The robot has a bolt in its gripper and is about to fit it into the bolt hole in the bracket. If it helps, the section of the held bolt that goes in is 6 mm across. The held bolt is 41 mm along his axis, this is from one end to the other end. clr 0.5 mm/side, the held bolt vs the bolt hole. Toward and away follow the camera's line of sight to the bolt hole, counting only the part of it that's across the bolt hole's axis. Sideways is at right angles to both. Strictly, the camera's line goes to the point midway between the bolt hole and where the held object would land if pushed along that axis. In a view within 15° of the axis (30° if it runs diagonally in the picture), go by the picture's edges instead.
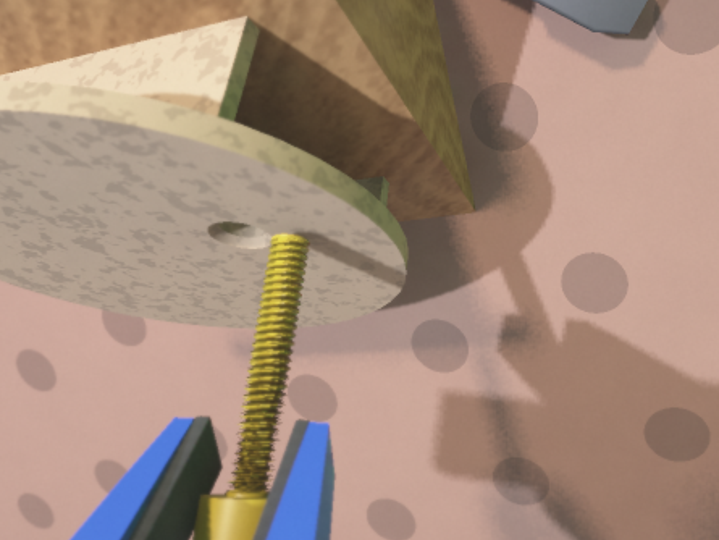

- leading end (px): (291, 239)
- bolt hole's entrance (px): (240, 235)
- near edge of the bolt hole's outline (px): (241, 226)
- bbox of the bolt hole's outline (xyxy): [216, 225, 263, 245]
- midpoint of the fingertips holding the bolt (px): (259, 442)
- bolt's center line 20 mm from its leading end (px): (268, 374)
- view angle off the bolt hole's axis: 67.0°
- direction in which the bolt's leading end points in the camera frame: [0.04, -0.92, 0.40]
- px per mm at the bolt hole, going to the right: 6.8
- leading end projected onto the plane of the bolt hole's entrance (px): (292, 231)
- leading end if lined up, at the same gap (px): (238, 243)
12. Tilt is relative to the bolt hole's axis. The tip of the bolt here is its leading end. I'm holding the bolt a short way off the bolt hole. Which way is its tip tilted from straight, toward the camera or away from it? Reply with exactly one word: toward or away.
toward
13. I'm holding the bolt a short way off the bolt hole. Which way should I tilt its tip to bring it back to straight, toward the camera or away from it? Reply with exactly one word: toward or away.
away
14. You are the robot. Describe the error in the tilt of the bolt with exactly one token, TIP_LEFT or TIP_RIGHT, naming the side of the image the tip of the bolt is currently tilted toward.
TIP_LEFT
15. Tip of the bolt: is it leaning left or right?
Left.
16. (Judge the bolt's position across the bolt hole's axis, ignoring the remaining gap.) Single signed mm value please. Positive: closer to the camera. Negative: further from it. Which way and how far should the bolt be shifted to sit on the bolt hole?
-5.2
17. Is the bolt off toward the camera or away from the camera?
toward the camera
